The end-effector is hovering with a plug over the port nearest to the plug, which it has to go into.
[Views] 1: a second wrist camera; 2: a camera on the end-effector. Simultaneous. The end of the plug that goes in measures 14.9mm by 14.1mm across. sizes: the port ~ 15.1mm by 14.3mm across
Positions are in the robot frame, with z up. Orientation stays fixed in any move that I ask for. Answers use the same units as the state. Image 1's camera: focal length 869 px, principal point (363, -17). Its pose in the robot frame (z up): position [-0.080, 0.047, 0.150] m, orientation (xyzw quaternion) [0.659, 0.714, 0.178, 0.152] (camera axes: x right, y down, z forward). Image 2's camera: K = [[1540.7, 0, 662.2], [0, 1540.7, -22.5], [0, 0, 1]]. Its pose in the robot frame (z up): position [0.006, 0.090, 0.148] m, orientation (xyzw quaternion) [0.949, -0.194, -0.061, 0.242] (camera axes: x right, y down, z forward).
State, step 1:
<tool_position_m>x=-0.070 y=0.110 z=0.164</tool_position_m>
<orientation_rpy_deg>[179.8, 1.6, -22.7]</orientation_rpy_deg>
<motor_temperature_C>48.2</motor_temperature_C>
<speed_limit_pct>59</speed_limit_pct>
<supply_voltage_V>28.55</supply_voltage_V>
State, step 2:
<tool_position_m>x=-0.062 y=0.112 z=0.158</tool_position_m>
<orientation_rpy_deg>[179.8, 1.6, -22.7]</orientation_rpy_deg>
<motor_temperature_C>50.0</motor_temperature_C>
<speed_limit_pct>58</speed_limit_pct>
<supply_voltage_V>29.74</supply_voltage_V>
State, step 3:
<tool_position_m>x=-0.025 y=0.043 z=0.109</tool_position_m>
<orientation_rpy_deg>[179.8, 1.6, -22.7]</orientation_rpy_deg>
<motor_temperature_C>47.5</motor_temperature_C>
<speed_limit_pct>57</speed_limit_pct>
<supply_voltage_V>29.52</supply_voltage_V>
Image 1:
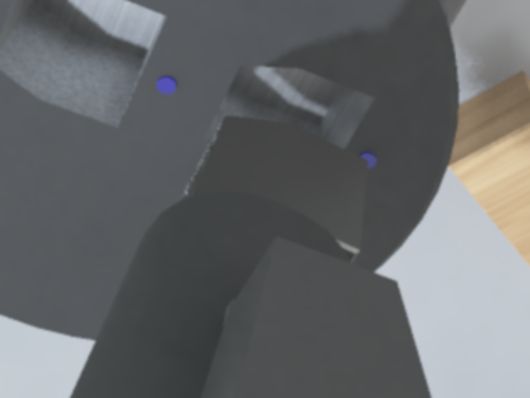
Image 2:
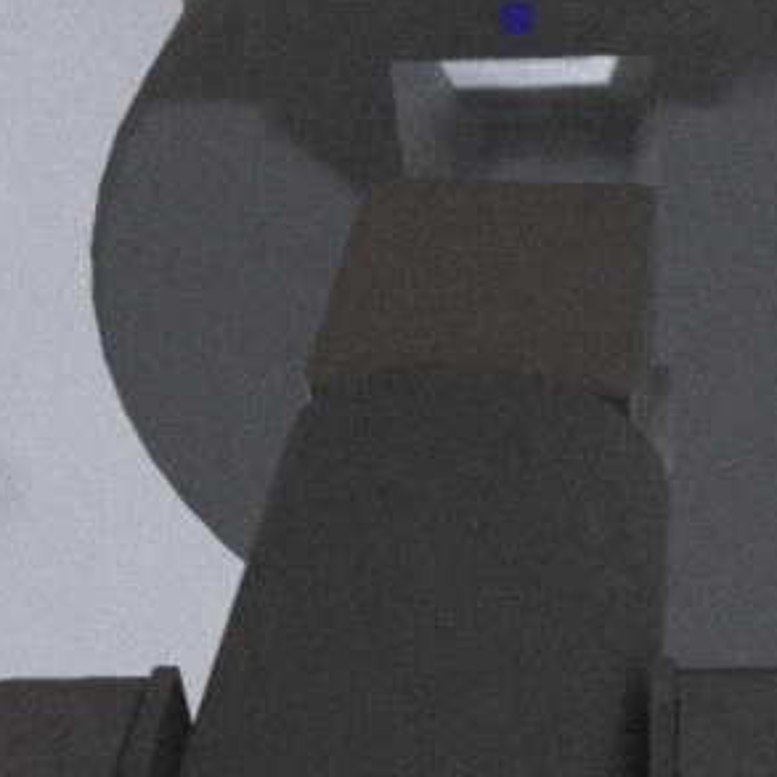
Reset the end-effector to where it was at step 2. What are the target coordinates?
x=-0.062 y=0.112 z=0.158
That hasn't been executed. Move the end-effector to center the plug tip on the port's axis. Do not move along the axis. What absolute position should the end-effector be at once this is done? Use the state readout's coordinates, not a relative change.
x=-0.025 y=0.044 z=0.109
